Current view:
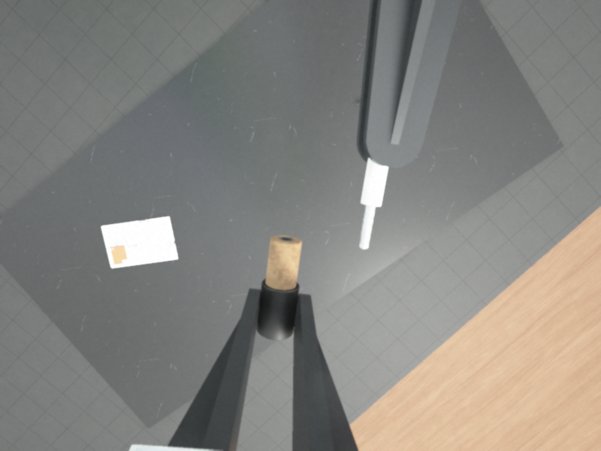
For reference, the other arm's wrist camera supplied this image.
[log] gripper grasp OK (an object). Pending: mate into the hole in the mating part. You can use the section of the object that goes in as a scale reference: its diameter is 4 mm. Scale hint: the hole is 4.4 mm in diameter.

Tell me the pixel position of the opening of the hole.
[286, 239]
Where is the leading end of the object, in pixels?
[362, 248]
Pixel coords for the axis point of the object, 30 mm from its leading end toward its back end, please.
[376, 173]
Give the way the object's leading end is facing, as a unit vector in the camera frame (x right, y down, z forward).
[-0.13, 0.97, 0.21]
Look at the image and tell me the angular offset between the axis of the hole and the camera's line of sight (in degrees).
75 degrees
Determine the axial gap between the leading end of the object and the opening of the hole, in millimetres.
0.1 mm
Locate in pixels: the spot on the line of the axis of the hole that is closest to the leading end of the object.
[286, 238]
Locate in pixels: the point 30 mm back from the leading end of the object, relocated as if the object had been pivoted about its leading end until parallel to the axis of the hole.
[376, 173]
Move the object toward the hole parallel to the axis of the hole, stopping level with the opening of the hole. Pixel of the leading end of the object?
[362, 248]
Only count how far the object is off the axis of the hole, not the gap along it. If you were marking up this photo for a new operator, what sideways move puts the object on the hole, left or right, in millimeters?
Left, 30.9 mm
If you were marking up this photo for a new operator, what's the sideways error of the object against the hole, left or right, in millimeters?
Right, 30.9 mm
